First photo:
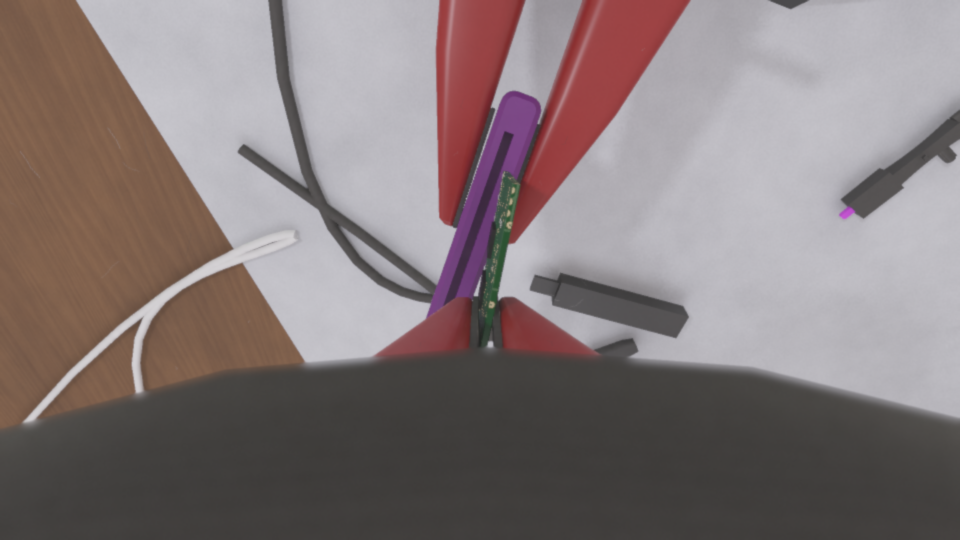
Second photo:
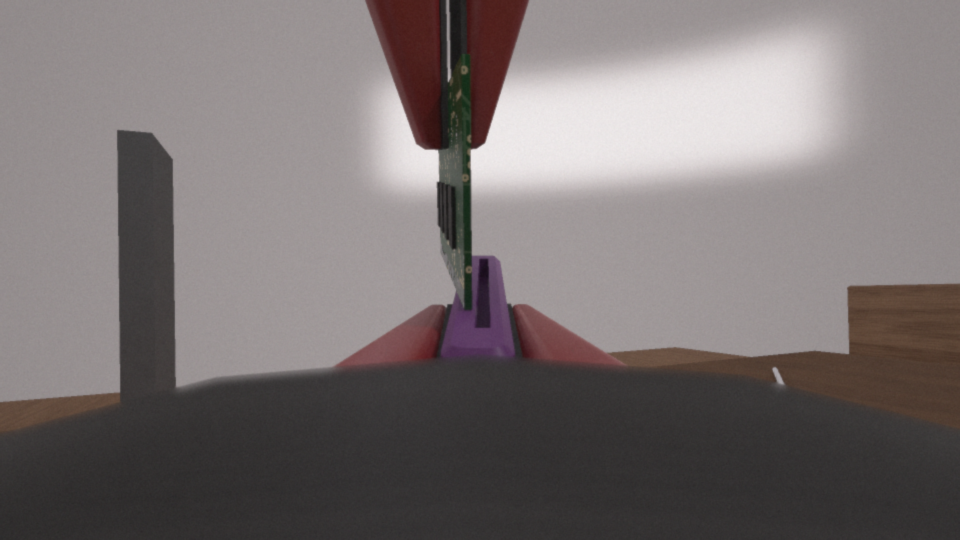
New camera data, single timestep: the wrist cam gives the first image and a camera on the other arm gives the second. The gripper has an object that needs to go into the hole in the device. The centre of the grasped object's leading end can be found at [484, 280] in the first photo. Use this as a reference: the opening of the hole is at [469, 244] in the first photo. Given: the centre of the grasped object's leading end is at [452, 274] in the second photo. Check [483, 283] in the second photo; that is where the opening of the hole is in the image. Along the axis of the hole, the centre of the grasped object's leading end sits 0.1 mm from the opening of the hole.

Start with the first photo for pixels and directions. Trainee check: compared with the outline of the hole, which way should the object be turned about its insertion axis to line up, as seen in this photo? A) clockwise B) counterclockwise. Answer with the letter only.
A
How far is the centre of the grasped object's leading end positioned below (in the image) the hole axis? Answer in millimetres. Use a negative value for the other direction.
11
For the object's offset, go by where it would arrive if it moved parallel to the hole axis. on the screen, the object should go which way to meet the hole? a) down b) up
b
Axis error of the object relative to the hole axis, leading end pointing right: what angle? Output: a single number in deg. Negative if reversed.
0
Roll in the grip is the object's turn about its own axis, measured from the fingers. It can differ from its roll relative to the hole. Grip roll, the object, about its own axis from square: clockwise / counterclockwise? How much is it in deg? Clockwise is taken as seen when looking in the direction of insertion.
Clockwise, 11 degrees
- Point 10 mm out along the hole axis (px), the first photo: [468, 251]
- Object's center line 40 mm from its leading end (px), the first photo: [485, 329]
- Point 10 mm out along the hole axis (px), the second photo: [483, 242]
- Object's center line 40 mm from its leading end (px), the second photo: [449, 114]
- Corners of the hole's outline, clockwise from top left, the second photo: [479, 258], [488, 258], [490, 328], [474, 327]
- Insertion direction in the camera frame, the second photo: [0.01, 0.97, 0.24]
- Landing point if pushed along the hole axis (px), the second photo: [452, 275]
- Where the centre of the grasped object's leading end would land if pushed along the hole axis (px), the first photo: [484, 280]
